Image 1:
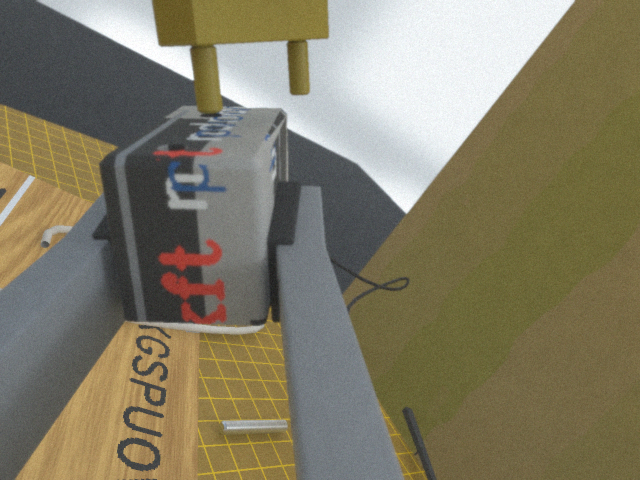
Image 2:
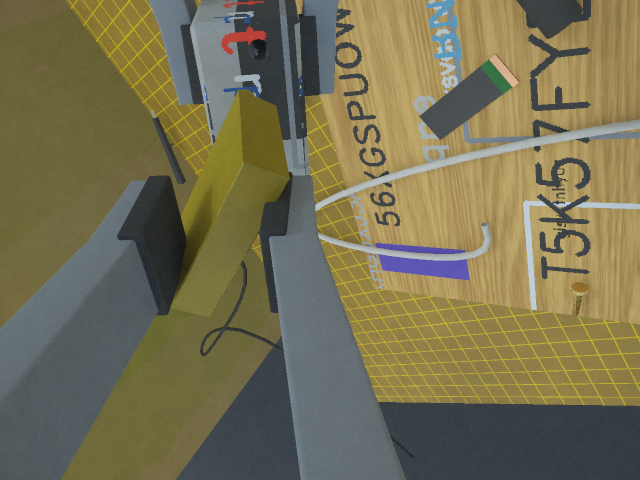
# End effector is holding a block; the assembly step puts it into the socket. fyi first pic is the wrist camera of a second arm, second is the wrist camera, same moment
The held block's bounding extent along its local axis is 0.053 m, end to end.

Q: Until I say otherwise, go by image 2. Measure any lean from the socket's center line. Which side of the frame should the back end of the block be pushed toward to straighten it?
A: Left
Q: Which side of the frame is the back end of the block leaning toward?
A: Right
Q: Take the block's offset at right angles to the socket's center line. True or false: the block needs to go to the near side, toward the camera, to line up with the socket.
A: True
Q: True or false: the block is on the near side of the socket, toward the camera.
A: False
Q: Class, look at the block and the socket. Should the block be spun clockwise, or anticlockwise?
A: anticlockwise
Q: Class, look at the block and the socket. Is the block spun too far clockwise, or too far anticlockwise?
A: clockwise
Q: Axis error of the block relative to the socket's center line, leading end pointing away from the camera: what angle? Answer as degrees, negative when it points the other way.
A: -2
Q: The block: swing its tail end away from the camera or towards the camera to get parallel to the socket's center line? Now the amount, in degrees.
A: Towards, 2°
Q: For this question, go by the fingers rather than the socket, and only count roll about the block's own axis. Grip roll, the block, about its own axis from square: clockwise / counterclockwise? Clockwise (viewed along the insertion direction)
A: Clockwise
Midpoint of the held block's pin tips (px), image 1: (259, 102)
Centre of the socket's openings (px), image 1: (194, 129)
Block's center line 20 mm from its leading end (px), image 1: (252, 17)
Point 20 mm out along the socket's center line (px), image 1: (187, 41)
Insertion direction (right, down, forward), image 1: [-0.02, 0.91, 0.41]
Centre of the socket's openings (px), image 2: (265, 105)
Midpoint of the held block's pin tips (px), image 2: (223, 143)
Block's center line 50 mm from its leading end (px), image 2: (224, 241)
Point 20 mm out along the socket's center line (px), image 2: (265, 132)
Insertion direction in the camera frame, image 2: [-0.08, -0.61, 0.79]
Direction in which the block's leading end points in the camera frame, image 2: [-0.15, -0.64, 0.76]
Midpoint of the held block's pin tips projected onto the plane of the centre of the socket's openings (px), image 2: (224, 136)
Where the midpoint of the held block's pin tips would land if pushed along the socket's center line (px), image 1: (260, 122)
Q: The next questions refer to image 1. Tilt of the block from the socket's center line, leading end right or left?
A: Right
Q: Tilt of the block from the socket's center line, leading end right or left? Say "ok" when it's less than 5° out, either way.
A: ok
